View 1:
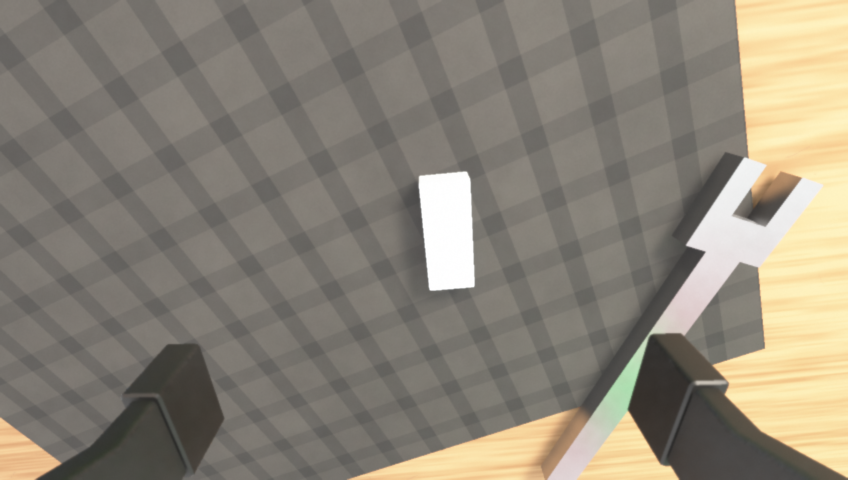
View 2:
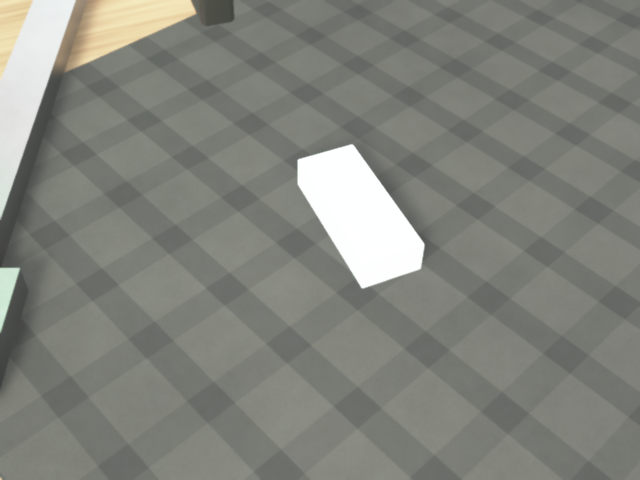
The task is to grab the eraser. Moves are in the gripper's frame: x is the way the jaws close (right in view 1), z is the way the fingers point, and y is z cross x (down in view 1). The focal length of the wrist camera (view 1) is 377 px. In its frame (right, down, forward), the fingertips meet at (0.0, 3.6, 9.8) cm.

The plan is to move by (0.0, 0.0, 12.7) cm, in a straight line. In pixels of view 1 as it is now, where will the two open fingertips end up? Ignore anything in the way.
(324, 210) and (519, 206)

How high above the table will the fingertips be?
-2.7 cm

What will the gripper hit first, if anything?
The table
